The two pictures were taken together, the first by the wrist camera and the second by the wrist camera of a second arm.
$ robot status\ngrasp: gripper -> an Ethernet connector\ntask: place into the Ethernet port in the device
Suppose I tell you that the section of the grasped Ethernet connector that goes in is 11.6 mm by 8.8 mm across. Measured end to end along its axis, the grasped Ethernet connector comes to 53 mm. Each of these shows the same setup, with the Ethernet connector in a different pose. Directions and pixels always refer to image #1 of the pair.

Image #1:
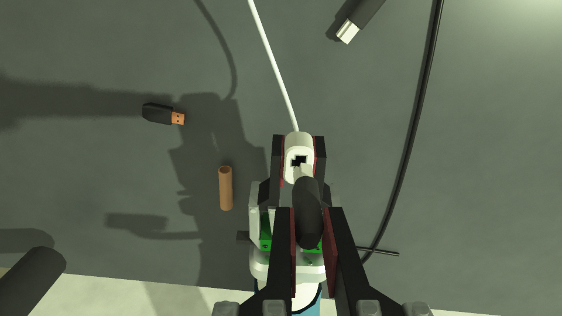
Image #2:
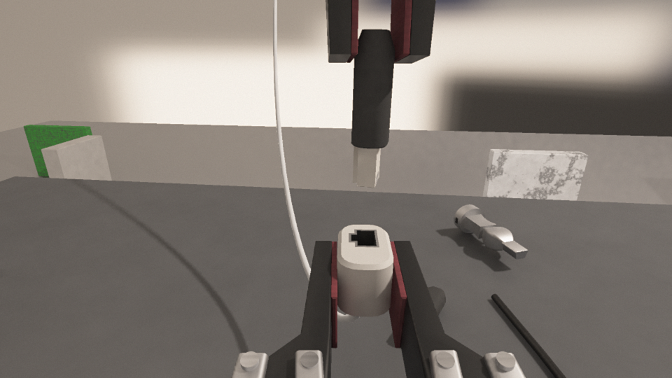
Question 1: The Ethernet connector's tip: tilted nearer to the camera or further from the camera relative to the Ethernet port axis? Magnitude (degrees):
Nearer, 0.1°
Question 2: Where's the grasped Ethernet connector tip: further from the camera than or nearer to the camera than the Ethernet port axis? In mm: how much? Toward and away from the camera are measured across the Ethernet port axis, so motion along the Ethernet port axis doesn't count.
Nearer, 8.0 mm
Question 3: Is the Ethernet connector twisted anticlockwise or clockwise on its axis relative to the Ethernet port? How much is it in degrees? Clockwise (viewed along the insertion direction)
Clockwise, 11.8°
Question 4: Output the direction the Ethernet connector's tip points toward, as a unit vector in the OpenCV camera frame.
[0.01, -0.57, 0.82]

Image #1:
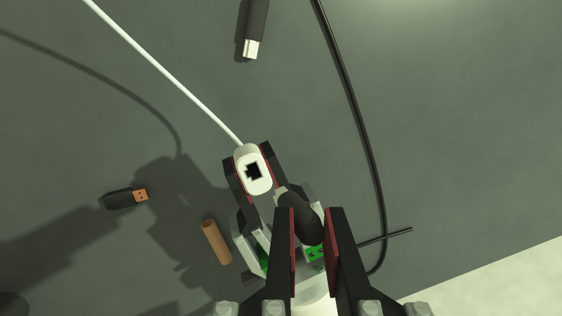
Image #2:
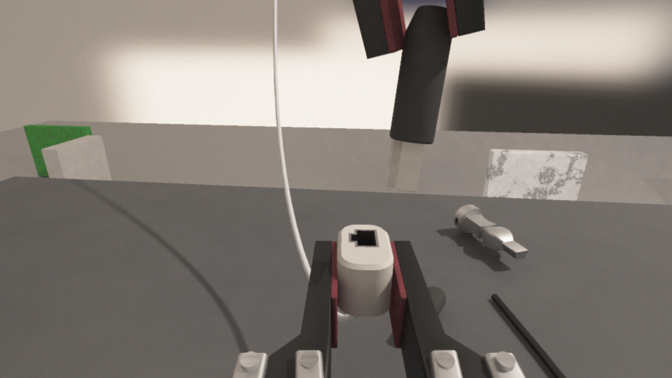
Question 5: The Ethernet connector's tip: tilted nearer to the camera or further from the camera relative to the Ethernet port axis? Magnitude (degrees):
Further, 8.0°
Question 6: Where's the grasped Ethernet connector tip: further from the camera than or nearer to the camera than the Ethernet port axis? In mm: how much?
Further, 10.6 mm
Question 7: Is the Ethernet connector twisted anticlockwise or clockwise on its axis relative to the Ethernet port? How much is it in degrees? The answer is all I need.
Clockwise, 0.3°
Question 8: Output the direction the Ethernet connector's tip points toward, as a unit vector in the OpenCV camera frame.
[-0.27, -0.21, 0.94]
